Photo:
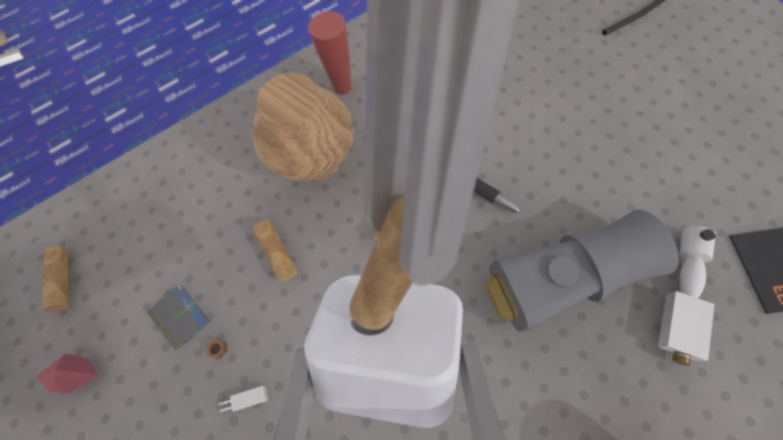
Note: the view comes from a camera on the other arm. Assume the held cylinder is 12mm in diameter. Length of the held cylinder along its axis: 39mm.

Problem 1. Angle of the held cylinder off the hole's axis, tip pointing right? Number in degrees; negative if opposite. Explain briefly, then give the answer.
Tip at (371, 308)
20 mm back along its center line: (392, 268)
If it were straight, that would be at (366, 254)
The difference has a component of 24.1 px right
At about 4.17 px/mm, that's 24.1 / 4.17 = 5.8 mm
Its back end leans asin(5.8 / 20) = 17° that way, so its tip points left
Answer: -17
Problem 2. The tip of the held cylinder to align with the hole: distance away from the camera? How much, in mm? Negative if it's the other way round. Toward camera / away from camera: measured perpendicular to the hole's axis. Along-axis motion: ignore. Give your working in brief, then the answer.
Tip at (371, 308), hole at (371, 316)
Gap along the axis ≈ 3.5 mm
Pushed straight in, it lands at (371, 316)
Its miss has a component of 0.1 px towards the camera
Scale that way ≈ 2.91 px/mm
Offset = 0.1 / 2.91 = 0.0 mm
Answer: 0.0
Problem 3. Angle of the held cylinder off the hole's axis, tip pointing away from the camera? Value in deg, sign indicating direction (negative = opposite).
12
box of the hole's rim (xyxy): [349, 299, 393, 335]
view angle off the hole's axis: 39°
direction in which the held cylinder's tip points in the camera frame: [-0.29, 0.65, 0.70]
